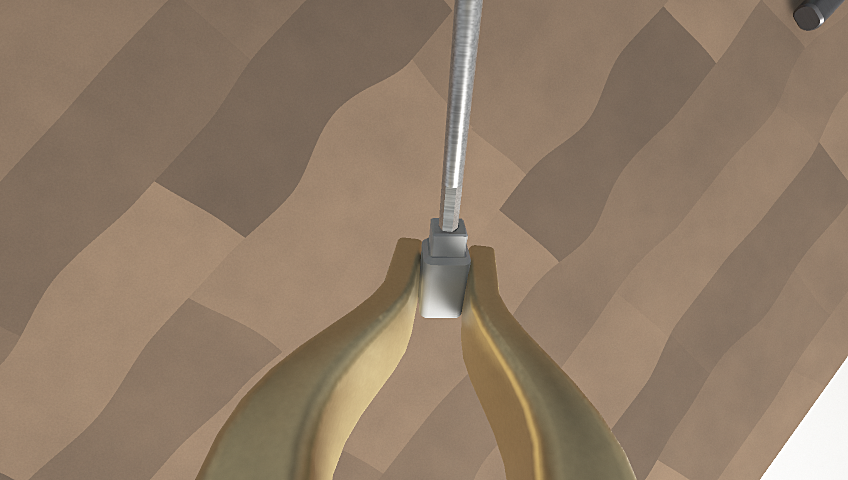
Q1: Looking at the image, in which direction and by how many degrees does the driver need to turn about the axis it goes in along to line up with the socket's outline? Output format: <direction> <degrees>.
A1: counterclockwise 13

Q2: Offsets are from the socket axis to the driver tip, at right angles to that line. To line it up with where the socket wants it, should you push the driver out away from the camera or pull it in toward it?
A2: Push out
